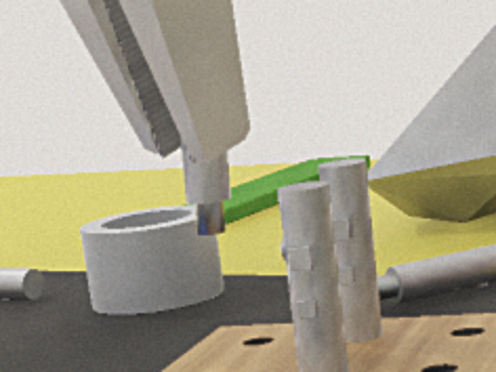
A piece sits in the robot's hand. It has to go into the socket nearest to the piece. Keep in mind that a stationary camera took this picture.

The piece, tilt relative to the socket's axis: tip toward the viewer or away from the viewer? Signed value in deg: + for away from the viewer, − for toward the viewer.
-1

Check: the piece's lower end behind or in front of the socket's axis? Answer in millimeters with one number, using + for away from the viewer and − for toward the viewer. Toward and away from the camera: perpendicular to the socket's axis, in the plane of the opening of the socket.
3.3

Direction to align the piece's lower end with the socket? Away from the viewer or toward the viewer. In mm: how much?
Toward, 3.3 mm

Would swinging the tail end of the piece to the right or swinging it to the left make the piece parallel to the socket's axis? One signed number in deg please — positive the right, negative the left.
-2

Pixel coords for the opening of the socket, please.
[258, 341]

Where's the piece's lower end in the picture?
[211, 233]

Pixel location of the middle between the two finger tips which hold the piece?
[199, 147]

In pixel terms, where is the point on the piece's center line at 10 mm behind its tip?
[207, 181]

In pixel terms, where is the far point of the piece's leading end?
[211, 231]

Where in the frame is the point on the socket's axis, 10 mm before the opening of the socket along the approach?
[252, 291]

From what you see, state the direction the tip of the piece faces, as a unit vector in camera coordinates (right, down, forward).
[0.10, 0.95, 0.30]

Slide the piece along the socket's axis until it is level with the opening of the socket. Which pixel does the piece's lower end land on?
[226, 341]
